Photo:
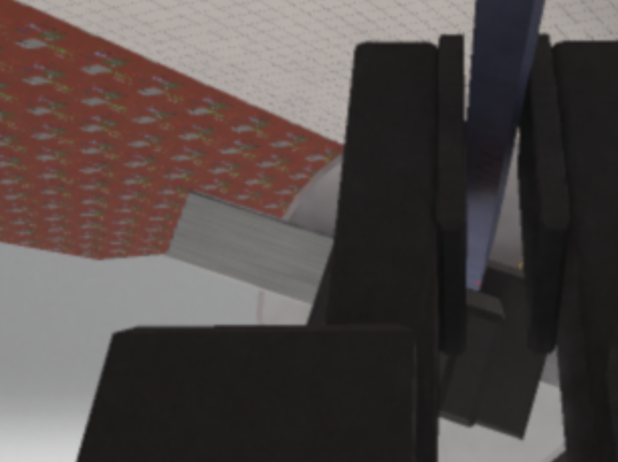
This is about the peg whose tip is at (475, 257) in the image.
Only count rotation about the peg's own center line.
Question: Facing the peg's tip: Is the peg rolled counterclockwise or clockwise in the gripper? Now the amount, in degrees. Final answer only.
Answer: 18° counterclockwise
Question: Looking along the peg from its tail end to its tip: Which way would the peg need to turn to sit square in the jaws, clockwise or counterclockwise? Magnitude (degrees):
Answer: 18° counterclockwise
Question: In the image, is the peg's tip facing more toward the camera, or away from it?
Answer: Away
